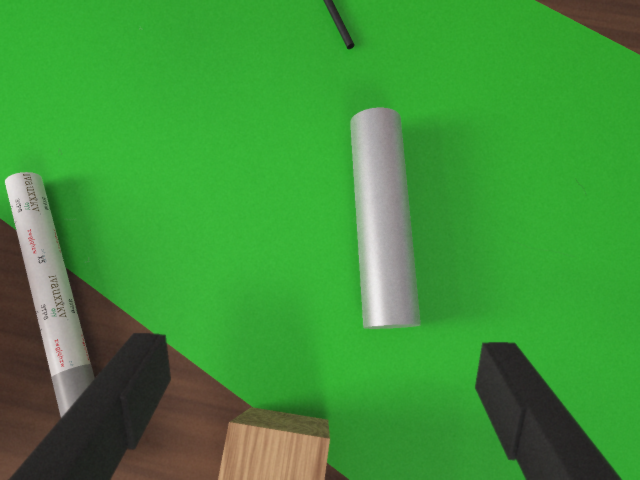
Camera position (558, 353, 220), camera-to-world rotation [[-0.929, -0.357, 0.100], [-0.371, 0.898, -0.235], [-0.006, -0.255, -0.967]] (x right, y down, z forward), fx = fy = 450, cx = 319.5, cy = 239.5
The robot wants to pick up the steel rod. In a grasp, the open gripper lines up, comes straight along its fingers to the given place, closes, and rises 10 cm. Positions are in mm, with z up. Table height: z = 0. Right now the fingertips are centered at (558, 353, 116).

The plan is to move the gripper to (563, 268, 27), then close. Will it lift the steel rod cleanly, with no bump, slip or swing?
No.

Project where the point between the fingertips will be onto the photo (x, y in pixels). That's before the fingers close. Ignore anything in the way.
(380, 177)
